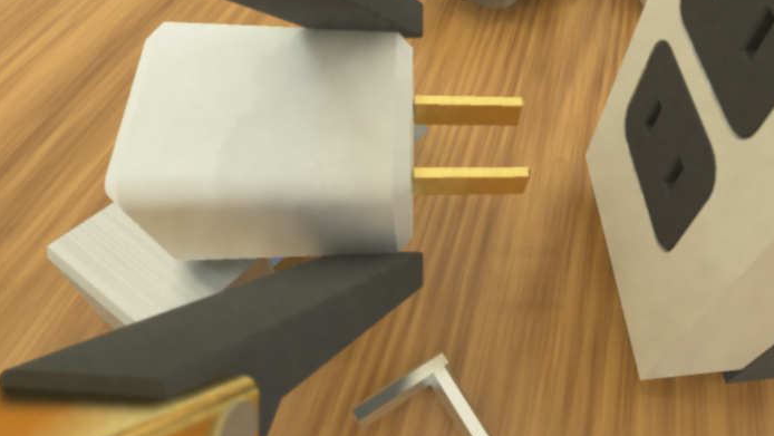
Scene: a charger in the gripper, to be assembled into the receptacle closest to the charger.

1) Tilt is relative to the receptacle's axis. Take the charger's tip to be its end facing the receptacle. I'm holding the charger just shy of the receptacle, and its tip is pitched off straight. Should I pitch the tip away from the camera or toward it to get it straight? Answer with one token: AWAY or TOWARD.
AWAY
